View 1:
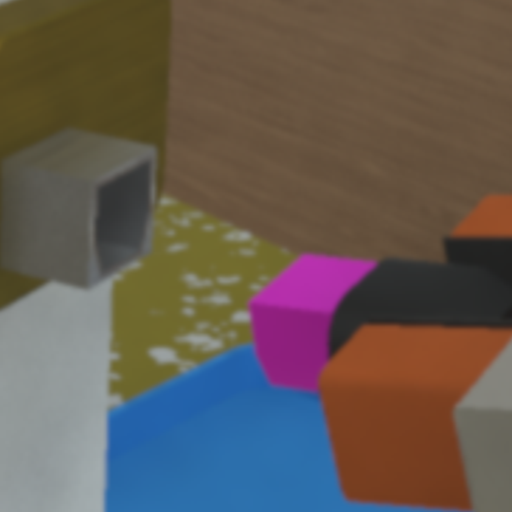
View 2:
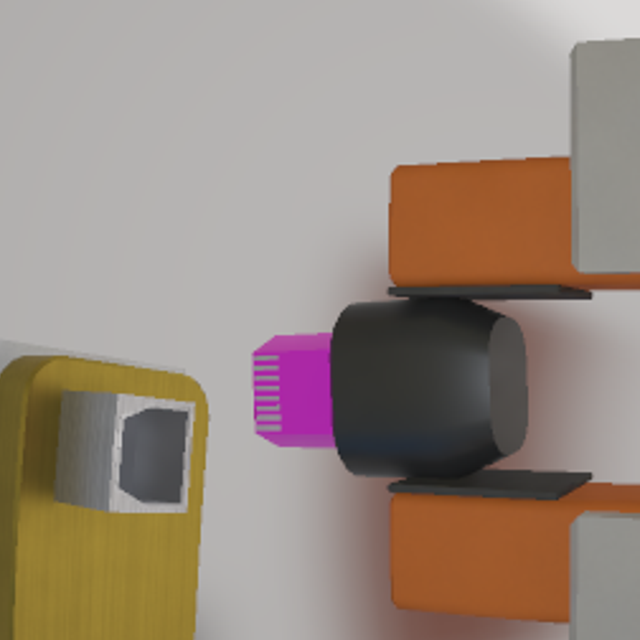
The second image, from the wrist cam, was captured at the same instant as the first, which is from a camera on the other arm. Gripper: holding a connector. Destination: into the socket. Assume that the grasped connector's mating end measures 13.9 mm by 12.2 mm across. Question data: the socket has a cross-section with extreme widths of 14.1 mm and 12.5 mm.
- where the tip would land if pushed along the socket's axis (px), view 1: (82, 271)
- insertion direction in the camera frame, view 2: [-0.86, 0.00, 0.51]
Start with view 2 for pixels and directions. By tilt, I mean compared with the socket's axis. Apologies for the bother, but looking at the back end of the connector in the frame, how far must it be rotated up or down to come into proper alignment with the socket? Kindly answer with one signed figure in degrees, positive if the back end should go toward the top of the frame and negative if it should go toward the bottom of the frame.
-3°
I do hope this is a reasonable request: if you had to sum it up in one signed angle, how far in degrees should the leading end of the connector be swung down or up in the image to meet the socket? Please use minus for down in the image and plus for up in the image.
+3°
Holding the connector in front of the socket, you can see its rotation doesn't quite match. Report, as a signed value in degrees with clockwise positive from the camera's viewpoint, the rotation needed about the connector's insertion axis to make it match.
+8 degrees
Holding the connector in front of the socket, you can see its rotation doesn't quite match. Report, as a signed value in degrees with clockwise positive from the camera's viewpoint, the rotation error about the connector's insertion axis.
-8 degrees
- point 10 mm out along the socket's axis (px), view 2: (198, 461)
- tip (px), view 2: (280, 391)
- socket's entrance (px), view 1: (122, 217)
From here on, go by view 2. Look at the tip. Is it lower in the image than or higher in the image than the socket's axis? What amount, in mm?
higher, 10 mm
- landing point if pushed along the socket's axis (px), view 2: (136, 384)
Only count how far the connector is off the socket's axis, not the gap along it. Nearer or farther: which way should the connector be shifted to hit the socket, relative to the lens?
Farther
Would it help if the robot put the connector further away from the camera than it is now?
Yes
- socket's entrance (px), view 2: (153, 455)
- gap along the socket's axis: 29 mm
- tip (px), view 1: (281, 322)
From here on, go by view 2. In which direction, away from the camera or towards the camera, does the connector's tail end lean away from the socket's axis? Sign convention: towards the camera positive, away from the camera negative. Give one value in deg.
-8
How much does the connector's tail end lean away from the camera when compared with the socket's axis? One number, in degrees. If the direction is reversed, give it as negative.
8
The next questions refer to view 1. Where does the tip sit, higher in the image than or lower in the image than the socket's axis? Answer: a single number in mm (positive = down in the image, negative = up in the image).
8
